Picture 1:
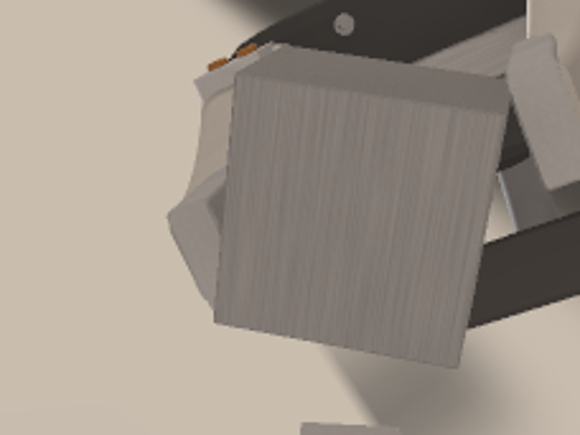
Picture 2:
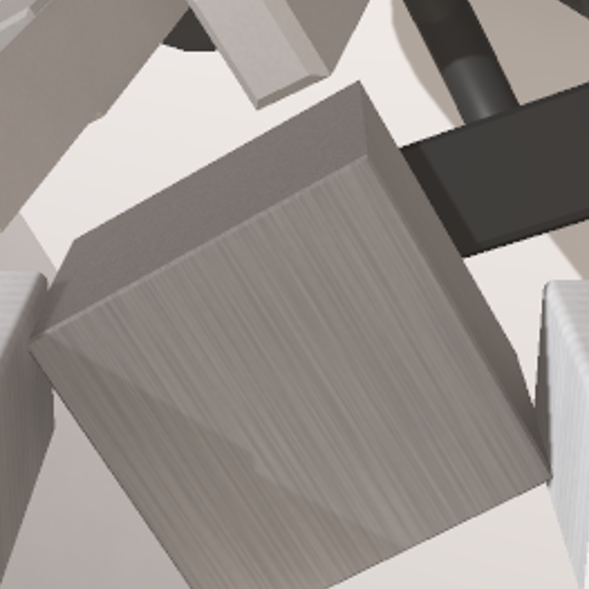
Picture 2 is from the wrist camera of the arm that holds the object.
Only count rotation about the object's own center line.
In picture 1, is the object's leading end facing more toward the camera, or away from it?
Toward
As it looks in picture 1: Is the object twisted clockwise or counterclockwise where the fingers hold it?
Clockwise
